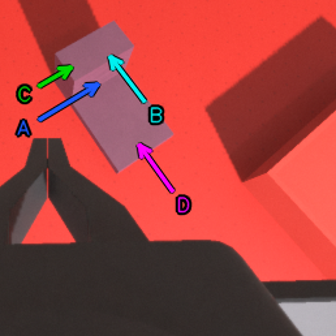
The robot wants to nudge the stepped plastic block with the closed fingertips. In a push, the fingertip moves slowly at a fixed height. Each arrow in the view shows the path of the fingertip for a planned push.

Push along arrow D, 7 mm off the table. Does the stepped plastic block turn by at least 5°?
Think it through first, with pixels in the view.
The push goes from (172, 190) to (139, 145).
In the view, it goes mostly up.
The center of mass is at (101, 83). Projected to the push's height, it's at (99, 89).
The push's line passes through the center of mass.
Pushing up, through the center of mass, slides it with almost no turn.
Answer: No
